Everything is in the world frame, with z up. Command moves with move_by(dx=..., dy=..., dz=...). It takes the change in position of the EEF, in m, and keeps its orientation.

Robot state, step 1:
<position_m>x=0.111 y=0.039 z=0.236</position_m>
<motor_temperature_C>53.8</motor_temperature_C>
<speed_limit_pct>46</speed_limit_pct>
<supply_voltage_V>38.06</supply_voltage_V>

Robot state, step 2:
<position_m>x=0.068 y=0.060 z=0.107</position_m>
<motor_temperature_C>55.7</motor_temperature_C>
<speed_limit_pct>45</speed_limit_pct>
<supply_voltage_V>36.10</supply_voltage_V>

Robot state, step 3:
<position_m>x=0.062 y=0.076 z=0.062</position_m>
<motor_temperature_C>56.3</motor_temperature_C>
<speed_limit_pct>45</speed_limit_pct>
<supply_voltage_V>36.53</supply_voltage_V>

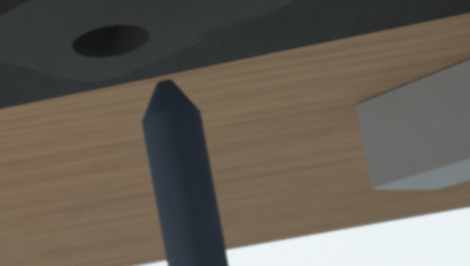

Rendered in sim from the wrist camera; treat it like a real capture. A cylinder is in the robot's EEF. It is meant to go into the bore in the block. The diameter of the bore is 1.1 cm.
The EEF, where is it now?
x=0.062 y=0.076 z=0.062

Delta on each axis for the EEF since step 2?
x=-0.006 y=0.016 z=-0.045

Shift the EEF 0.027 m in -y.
move_by(dx=0.000, dy=-0.027, dz=0.000)

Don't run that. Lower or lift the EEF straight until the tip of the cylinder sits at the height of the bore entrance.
move_by(dx=0.000, dy=0.000, dz=-0.006)
